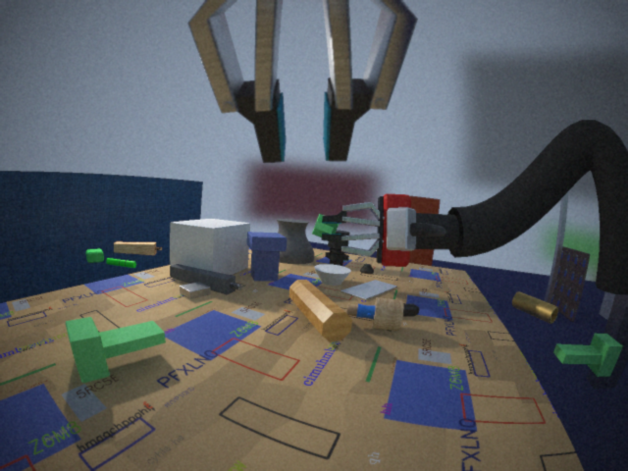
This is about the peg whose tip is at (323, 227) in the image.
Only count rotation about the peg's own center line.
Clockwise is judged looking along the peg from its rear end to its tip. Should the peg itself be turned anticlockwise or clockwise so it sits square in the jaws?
clockwise
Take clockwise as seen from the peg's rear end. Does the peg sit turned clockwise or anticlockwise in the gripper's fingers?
anticlockwise
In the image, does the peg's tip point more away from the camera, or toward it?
toward
